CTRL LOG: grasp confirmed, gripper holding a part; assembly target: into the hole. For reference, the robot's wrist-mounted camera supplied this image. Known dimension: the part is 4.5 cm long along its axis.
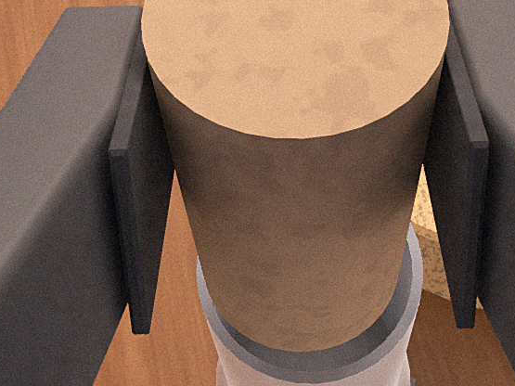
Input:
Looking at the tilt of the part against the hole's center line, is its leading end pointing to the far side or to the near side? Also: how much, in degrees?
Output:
near side, 9.5°

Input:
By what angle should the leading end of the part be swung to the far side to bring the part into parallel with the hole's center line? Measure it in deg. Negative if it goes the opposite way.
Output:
+9.5

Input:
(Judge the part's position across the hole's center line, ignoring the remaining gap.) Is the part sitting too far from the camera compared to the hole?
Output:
No

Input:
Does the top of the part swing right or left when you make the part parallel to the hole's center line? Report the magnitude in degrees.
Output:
left, 0.7°

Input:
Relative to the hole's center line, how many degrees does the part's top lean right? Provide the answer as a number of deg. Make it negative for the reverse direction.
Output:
+0.7

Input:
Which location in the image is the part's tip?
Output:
(300, 257)

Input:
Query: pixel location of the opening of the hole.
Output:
(309, 266)

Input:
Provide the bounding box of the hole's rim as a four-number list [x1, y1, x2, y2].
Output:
[207, 172, 411, 371]

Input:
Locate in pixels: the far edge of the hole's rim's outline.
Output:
(304, 172)

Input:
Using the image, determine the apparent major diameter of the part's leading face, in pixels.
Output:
196 px

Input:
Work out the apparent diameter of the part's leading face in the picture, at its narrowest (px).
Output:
175 px

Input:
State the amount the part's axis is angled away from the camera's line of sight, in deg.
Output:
28.5°

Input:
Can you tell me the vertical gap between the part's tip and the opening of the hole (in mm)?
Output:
8.7 mm

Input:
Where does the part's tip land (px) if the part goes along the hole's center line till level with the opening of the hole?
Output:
(301, 280)
